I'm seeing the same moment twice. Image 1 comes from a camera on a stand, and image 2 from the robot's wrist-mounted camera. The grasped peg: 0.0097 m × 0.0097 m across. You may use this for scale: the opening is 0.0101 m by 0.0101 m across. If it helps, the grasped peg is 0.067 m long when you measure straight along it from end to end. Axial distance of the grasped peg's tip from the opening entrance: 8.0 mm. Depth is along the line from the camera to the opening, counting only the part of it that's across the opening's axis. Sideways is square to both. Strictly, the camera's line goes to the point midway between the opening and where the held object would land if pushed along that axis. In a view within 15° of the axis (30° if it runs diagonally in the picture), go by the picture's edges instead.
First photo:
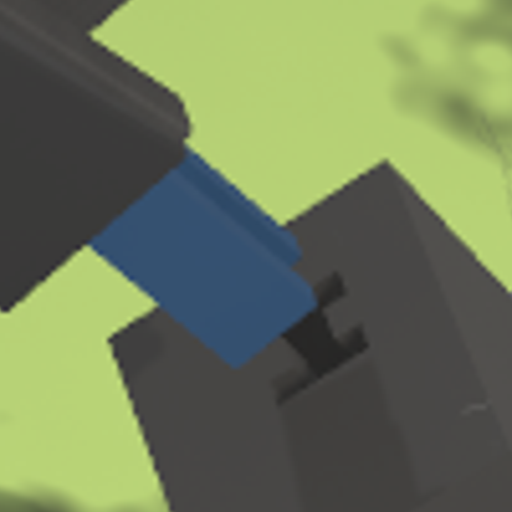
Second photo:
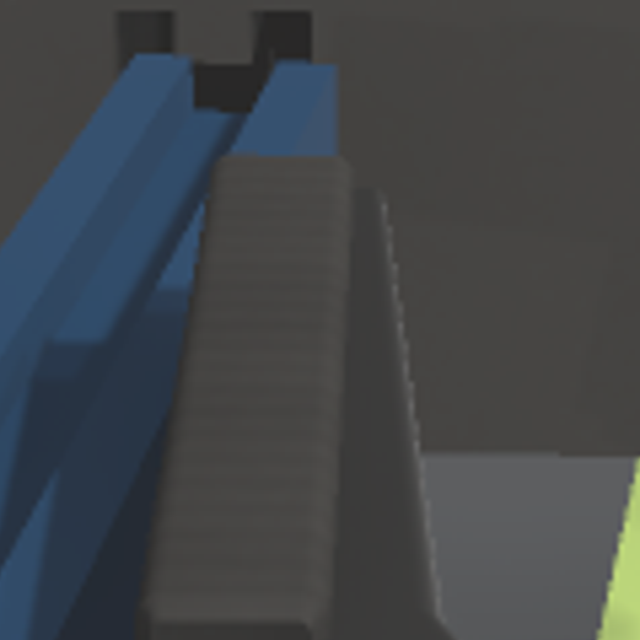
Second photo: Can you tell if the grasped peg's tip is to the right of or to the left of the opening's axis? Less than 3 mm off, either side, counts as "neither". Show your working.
Tip at [238, 150], opening at [212, 107]
Gap along the axis ≈ 8.0 mm
Pushed straight in, it lands at [248, 108]
Its miss has a component of 36.1 px right
Scale that way ≈ 19.43 px/mm
Offset = 36.1 / 19.43 = 1.9 mm
Answer: neither
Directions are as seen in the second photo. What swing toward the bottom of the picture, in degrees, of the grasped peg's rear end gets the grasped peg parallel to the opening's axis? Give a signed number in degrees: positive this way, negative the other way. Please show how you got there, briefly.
Tip at [238, 150]
30 mm back along its center line: [69, 464]
If it were straight, that would be at [185, 368]
The difference has a component of 101.1 px toward the bottom of the picture
At about 26.39 px/mm, that's 101.1 / 26.39 = 3.8 mm
Its rear end leans asin(3.8 / 30) = 7° that way, so its tip points toward the top of the picture
Answer: -7
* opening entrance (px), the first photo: [307, 337]
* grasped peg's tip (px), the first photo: [269, 306]
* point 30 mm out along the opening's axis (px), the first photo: [138, 161]
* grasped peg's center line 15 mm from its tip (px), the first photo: [161, 215]
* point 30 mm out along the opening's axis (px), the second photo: [155, 297]
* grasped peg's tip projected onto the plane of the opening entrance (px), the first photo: [313, 352]
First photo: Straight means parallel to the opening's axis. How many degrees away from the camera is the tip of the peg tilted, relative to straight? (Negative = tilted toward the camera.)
-10°
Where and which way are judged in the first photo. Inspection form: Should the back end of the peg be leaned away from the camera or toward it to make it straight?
The back end should be leaned 10° toward the camera.
